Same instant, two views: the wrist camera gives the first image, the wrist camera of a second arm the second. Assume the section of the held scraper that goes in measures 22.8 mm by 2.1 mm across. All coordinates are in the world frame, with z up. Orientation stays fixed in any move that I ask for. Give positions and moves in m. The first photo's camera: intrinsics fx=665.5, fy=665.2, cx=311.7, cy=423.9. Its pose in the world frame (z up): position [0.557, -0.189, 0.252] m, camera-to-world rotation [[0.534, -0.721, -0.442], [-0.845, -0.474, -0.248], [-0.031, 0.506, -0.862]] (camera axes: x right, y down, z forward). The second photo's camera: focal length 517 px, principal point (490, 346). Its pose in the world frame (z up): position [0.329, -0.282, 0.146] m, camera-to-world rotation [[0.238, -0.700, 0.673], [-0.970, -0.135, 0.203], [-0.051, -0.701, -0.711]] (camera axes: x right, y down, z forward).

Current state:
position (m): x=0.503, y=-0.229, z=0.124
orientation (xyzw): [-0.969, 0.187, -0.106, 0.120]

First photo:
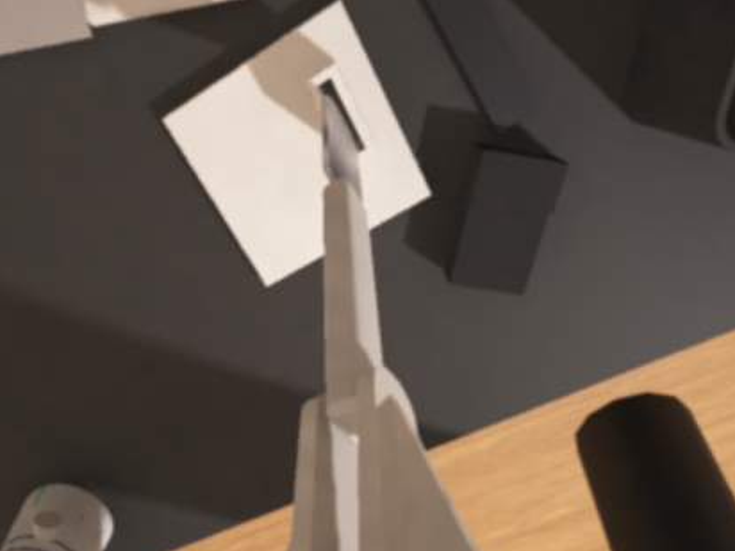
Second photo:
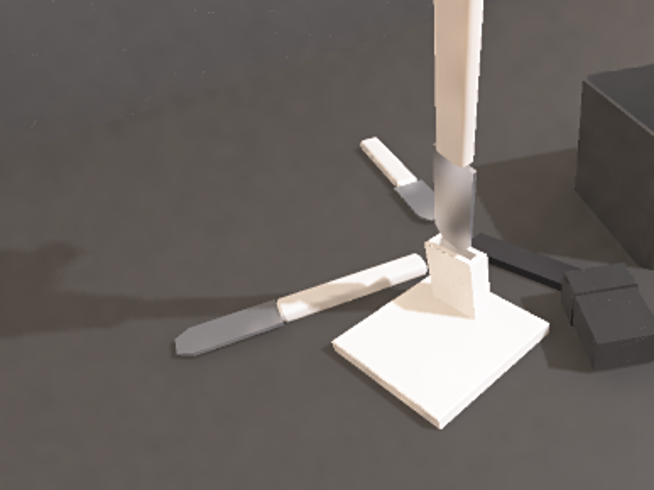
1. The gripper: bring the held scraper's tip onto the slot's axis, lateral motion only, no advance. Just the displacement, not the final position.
x=0.000, y=-0.001, z=0.000
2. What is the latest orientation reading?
[-0.969, 0.187, -0.106, 0.120]
